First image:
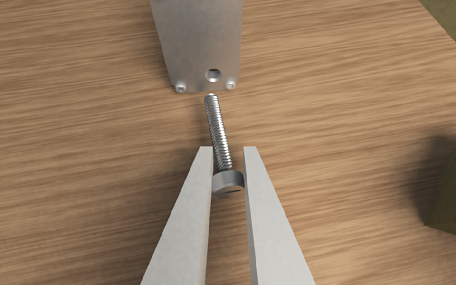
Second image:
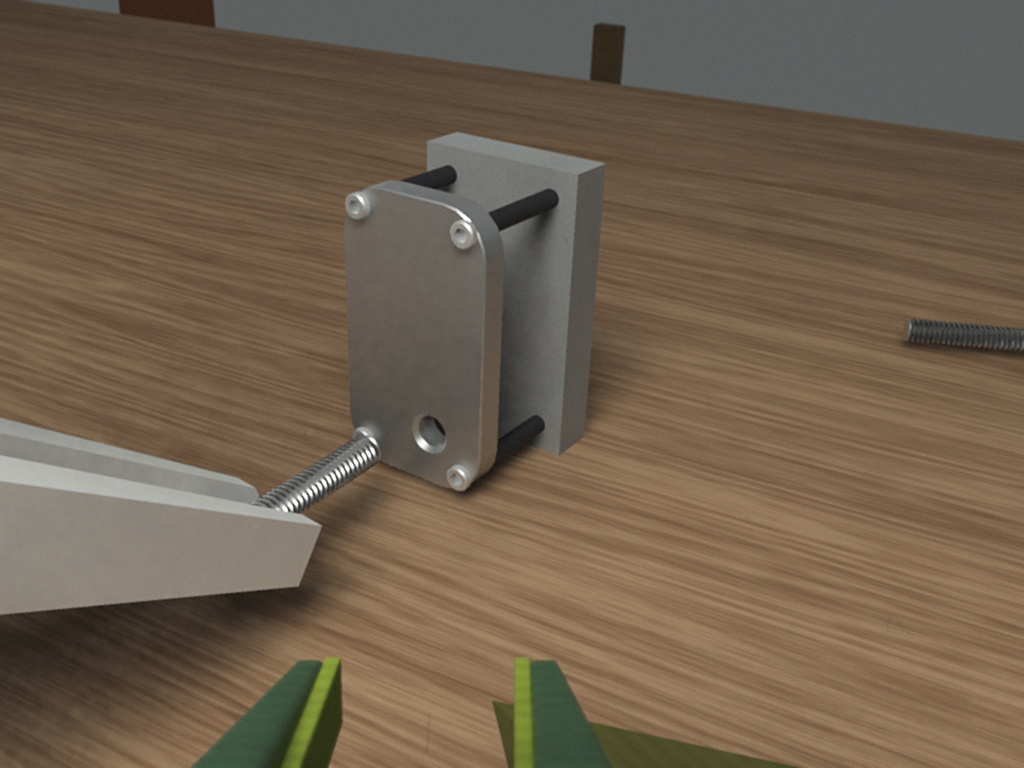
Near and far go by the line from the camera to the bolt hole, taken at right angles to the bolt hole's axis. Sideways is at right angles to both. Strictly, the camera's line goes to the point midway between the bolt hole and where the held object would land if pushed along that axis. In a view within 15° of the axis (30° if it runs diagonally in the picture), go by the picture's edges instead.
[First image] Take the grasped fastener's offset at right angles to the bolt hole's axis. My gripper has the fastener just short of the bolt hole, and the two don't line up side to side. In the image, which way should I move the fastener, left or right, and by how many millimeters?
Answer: Right, 2.6 mm
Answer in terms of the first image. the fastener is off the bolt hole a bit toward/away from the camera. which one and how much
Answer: toward, 3.6 mm
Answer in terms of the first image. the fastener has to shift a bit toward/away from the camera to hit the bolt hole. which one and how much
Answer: away, 3.6 mm
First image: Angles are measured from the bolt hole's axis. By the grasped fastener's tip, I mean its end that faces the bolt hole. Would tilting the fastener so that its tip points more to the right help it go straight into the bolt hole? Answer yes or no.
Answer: yes
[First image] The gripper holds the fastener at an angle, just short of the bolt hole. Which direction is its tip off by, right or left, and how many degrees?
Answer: Left, 5 degrees
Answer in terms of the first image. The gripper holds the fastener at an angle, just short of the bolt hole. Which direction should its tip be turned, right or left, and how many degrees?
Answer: Right, 5 degrees
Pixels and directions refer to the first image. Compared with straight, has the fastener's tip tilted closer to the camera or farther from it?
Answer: Farther from the camera.
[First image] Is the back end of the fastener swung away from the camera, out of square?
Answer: No
